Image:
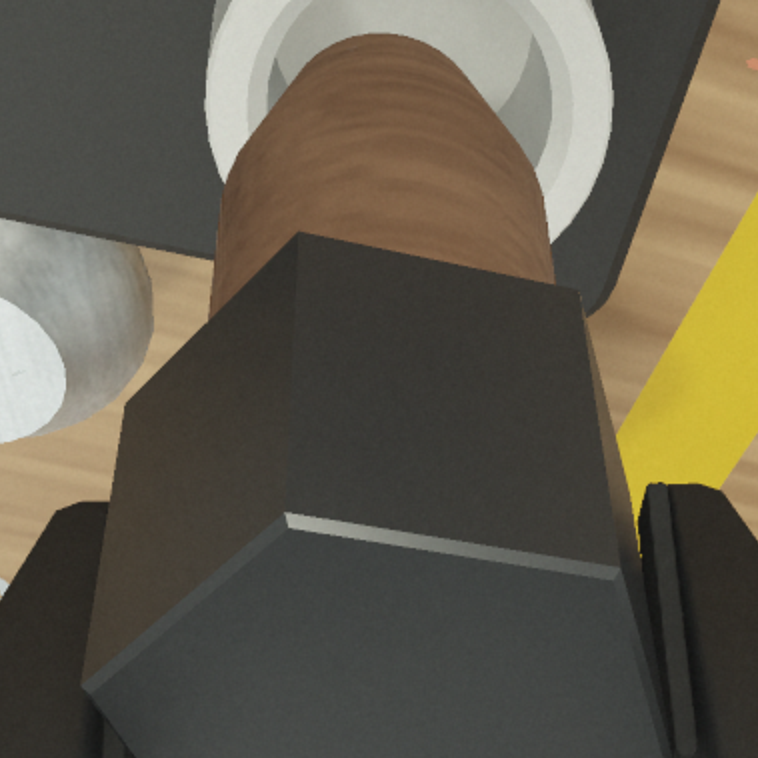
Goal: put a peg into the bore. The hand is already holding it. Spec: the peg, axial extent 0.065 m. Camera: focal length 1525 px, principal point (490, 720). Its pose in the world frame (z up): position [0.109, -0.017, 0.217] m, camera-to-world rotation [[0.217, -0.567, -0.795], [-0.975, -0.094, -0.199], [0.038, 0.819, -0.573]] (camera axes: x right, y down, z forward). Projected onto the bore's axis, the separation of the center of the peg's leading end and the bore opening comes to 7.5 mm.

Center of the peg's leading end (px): (383, 132)
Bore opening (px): (411, 121)
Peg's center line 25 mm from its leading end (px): (385, 311)
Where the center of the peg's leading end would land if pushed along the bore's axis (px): (380, 92)
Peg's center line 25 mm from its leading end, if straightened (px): (394, 290)
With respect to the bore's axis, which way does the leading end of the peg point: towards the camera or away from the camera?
Towards
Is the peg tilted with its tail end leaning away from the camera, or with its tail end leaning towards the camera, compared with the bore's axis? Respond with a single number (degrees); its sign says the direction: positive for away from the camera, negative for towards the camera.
3.8
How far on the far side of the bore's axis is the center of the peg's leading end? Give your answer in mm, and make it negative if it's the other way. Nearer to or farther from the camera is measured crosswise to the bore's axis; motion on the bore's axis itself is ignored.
-2.8
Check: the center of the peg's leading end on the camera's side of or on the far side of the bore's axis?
Camera's side
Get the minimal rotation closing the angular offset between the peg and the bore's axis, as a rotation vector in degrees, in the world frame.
[1, 4, 0]
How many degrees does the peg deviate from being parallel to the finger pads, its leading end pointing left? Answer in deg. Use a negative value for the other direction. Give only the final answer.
-0.8
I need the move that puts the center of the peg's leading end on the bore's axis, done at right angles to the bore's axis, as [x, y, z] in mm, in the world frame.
[-2.1, -3.1, 0.3]
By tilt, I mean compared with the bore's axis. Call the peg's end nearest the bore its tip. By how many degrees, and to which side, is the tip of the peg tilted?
1.7° to the right
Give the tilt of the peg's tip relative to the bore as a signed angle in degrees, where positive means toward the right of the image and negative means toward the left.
+1.7°
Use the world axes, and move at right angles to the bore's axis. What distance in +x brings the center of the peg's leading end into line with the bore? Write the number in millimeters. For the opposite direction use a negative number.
-2.1
